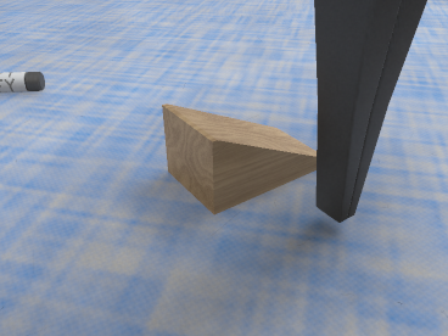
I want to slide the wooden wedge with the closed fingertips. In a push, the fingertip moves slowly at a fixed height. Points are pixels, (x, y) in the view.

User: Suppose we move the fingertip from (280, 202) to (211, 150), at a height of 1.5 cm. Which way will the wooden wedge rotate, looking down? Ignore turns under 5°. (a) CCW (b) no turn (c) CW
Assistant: c
